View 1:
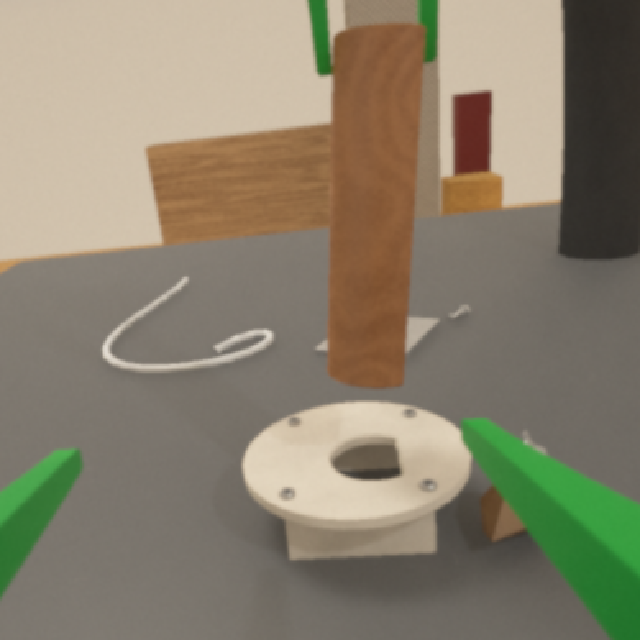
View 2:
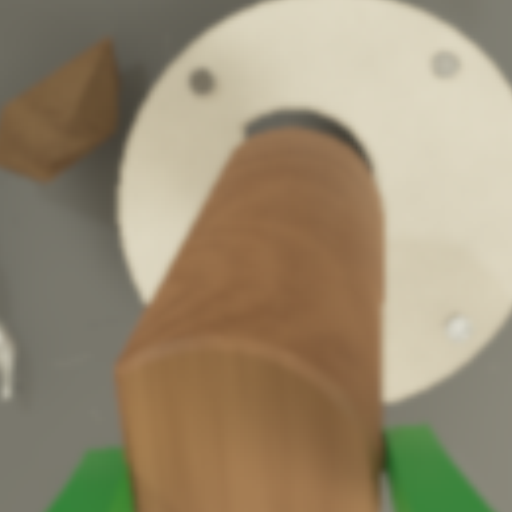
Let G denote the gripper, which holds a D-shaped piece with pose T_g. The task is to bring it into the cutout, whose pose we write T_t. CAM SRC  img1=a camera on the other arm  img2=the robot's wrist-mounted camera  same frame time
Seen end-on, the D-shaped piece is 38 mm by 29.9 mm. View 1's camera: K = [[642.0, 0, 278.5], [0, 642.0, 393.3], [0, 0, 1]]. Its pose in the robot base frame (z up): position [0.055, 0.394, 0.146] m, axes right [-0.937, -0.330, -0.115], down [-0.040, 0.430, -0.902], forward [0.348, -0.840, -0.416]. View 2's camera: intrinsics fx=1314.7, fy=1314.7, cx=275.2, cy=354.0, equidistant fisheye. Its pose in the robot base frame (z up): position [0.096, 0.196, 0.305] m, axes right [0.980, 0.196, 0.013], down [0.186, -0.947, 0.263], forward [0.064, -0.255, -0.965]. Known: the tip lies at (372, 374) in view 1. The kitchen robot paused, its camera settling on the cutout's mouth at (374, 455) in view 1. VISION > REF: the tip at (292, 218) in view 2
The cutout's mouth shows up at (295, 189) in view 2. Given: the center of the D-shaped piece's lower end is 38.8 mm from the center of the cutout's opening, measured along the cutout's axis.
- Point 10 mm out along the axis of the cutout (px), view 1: (372, 435)
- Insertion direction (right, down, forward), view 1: [0.12, 0.90, 0.42]
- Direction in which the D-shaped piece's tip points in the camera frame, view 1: [0.01, 0.94, 0.34]
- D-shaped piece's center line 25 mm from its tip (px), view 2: (283, 252)
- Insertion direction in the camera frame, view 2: [-0.01, -0.26, 0.96]
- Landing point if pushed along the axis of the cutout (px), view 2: (288, 191)
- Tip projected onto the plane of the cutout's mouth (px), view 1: (377, 455)
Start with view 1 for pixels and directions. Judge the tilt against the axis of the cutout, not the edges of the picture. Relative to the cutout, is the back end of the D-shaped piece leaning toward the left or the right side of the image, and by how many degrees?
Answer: Toward the right side, 6 degrees
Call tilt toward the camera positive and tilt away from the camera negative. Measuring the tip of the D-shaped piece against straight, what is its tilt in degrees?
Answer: +5°
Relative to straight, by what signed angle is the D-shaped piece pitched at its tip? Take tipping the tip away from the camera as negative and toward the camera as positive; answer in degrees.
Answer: +5°
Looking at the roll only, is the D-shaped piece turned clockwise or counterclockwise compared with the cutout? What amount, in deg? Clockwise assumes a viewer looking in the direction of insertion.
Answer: 0 degrees
